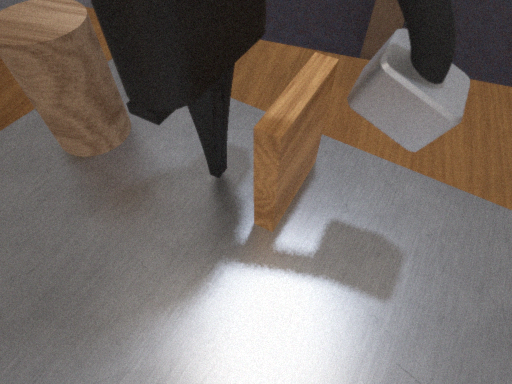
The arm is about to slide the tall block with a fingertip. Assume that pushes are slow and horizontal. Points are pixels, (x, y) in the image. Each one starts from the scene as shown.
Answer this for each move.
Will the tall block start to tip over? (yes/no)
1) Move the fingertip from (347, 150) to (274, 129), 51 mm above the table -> yes
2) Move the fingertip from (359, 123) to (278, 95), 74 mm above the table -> yes
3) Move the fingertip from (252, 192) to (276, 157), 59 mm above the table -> no
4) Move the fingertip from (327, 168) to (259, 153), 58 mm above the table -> yes
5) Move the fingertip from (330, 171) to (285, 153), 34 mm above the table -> yes
